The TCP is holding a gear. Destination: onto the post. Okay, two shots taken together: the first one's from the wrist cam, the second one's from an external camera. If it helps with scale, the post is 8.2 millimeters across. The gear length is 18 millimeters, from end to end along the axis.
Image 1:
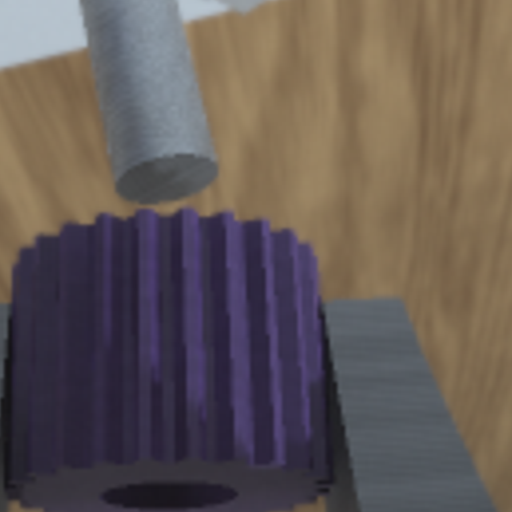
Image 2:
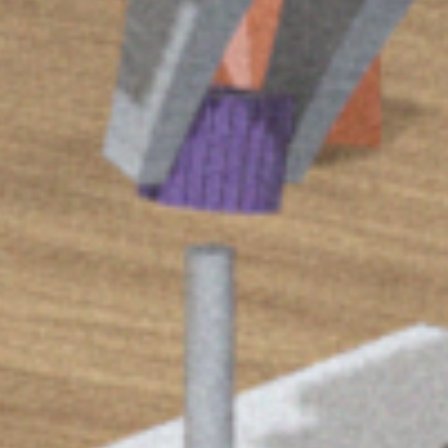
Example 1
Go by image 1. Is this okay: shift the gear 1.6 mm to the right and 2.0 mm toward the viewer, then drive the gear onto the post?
Not yet. Tilt the gear's tail end 10° to the right, pivoting on its leading end. Then make that move, and push it straight on.
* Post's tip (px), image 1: (167,180)
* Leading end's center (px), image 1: (165,271)
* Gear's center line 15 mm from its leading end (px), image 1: (168,456)
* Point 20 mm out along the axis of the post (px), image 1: (220,418)
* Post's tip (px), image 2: (210,249)
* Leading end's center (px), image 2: (208,203)
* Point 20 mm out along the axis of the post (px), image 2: (211,124)
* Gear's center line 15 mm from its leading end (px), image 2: (220,109)
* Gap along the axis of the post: 6.8 mm
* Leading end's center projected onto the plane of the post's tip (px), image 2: (208,245)
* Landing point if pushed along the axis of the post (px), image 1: (149,194)
